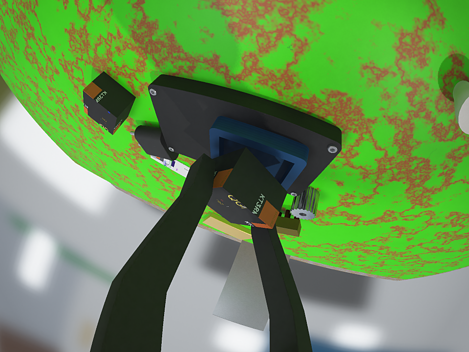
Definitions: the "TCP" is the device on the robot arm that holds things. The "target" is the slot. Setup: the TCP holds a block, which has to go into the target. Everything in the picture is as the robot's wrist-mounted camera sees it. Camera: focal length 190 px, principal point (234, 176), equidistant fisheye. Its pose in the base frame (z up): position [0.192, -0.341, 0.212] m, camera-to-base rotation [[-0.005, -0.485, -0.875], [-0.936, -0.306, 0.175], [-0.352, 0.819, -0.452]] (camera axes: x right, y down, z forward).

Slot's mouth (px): (250, 169)
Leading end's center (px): (246, 175)
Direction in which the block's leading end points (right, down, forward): [0.45, -0.78, 0.44]
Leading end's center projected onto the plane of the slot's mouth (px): (248, 168)
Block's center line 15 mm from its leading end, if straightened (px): (238, 194)
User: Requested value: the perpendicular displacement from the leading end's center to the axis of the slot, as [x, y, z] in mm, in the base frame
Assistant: [-0.6, -1.6, 0.0]
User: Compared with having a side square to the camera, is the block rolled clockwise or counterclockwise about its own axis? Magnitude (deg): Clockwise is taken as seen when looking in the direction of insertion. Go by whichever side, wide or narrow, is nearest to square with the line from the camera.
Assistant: 31° clockwise
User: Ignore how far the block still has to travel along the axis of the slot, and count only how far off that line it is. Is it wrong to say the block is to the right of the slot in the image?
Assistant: Yes
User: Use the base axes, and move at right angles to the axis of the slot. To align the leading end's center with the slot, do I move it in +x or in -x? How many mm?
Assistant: 0.6 mm -x
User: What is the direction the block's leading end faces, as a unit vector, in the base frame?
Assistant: [-0.01, -0.10, -0.99]
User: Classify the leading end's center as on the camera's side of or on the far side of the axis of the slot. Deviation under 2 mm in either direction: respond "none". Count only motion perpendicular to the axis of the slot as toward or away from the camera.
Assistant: none
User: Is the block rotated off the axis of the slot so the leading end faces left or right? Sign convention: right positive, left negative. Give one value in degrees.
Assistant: 6
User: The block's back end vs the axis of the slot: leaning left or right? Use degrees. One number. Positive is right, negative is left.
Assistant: -6
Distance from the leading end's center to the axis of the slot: 1.7 mm
